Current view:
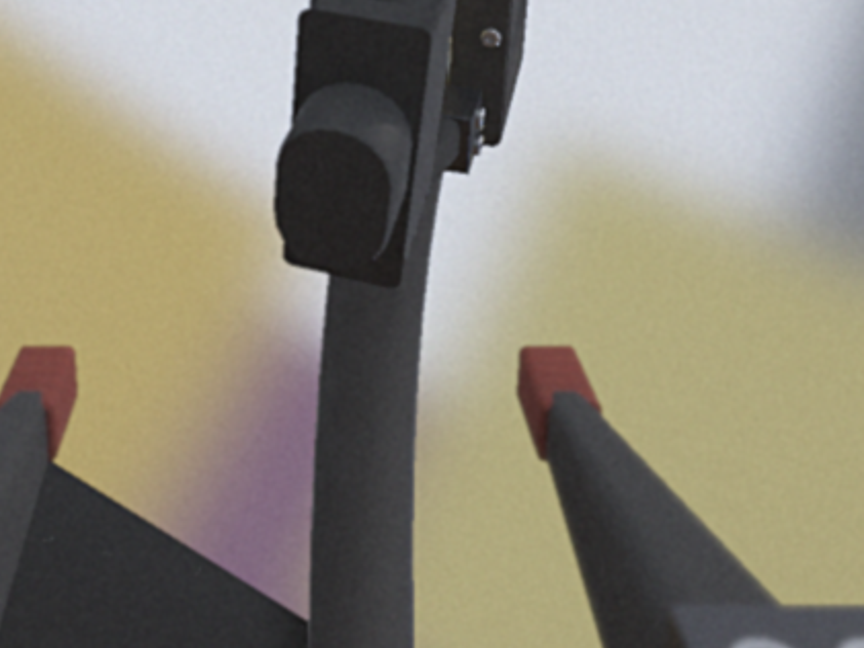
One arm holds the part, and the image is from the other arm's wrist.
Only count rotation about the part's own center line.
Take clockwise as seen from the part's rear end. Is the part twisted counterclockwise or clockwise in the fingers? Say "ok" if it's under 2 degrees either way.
Counterclockwise
